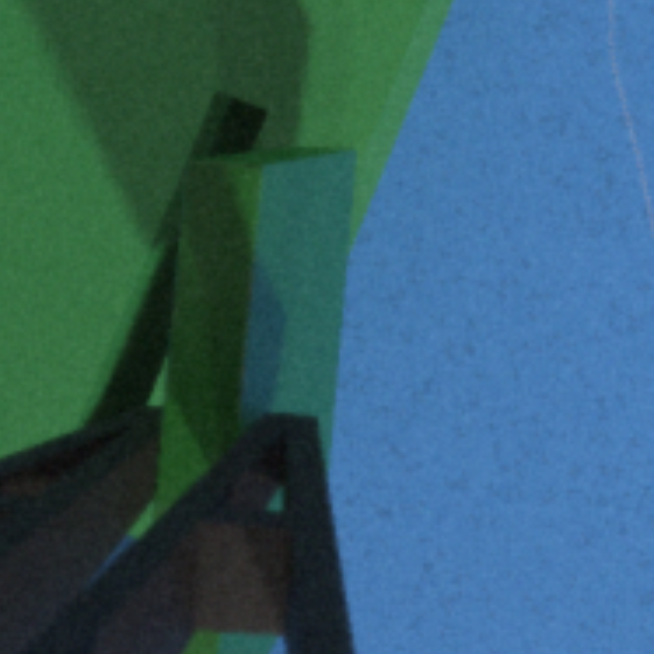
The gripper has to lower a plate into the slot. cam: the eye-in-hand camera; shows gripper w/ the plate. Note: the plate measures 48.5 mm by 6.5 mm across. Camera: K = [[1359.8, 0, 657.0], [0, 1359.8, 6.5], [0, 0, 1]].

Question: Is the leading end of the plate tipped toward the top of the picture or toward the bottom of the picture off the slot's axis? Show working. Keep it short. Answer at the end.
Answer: Leading end at (312, 353)
30 mm back along its center line: (248, 409)
If it were straight, that would be at (244, 428)
The difference has a component of 19.3 px toward the top of the picture
At about 10.42 px/mm, that's 19.3 / 10.42 = 1.9 mm
Its back end leans asin(1.9 / 30) = 4° that way, so its leading end points toward the bottom of the picture
Answer: Down

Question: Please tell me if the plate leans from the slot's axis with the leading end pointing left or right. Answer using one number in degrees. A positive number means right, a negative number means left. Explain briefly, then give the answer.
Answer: Leading end at (312, 353)
30 mm back along its center line: (248, 409)
If it were straight, that would be at (244, 428)
The difference has a component of 3.9 px right
At about 10.49 px/mm, that's 3.9 / 10.49 = 0.4 mm
Its back end leans asin(0.4 / 30) = 1° that way, so its leading end points left
Answer: -1

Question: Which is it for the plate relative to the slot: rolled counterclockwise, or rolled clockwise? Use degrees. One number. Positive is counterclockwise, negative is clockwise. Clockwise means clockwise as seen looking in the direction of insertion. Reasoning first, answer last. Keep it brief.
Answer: Across its leading end, its midline runs from (284, 351) to (339, 355)
Matched to the slot, that would run from (286, 343) to (337, 363)
So it's rolled about 18° counterclockwise
Answer: 18

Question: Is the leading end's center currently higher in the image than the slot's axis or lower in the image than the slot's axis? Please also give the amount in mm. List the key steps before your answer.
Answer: Leading end at (312, 353), slot at (167, 281)
Gap along the axis ≈ 11.7 mm
Pushed straight in, it lands at (332, 331)
Its miss has a component of 51.5 px toward the bottom of the picture
Scale that way ≈ 7.92 px/mm
Offset = 51.5 / 7.92 = 6.5 mm
Answer: Lower, 6.5 mm

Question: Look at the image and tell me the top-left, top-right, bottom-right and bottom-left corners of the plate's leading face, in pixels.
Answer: (303, 145), (357, 149), (321, 565), (265, 562)

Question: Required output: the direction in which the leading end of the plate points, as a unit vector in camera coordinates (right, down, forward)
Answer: [-0.05, 0.08, 1.00]

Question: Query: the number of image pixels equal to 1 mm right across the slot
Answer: 8.0

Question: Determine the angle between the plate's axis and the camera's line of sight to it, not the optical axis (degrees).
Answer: 15°

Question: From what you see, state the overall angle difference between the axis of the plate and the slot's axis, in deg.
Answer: 4°
